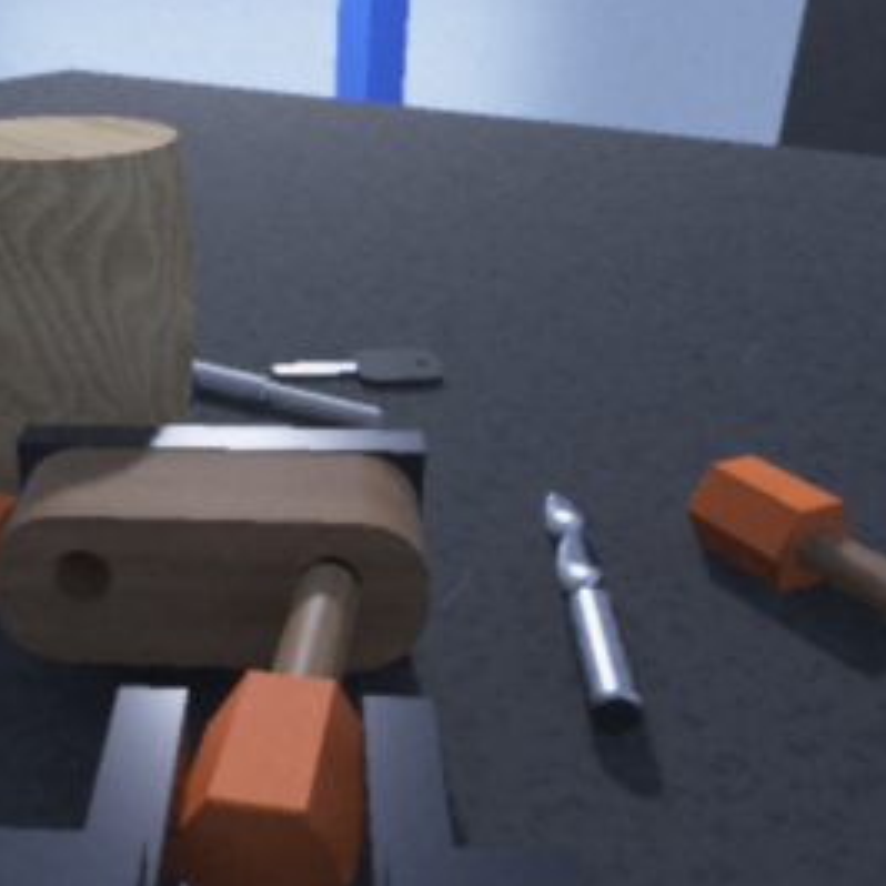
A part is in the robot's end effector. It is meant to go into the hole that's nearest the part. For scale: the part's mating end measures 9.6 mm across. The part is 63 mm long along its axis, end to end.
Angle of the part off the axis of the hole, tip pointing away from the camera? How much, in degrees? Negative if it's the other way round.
0
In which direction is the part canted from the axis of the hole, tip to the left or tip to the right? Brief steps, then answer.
Tip at (330, 585)
50 mm back along its center line: (274, 794)
If it were straight, that would be at (334, 797)
The difference has a component of 59.6 px to the left
At about 8.21 px/mm, that's 59.6 / 8.21 = 7.3 mm
Its tail end leans asin(7.3 / 50) = 8° that way, so its tip points to the right
Final answer: Right
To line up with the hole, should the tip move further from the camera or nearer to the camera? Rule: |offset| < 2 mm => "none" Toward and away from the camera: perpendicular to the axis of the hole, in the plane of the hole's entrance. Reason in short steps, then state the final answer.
Tip at (330, 585), hole at (329, 583)
Gap along the axis ≈ 0.6 mm
Pushed straight in, it lands at (330, 583)
Its miss has a component of 0.4 px further from the camera
Scale that way ≈ 5.4 px/mm
Offset = 0.4 / 5.4 = 0.1 mm
Final answer: none
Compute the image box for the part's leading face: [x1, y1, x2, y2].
[309, 567, 351, 604]
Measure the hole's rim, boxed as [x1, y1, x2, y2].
[299, 556, 360, 609]
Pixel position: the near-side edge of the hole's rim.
(329, 556)
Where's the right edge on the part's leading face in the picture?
(351, 587)
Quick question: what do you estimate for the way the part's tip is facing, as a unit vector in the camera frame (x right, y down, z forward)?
[0.21, -0.46, 0.86]
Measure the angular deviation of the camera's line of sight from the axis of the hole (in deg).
31°
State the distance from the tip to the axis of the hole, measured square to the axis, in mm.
0.1 mm
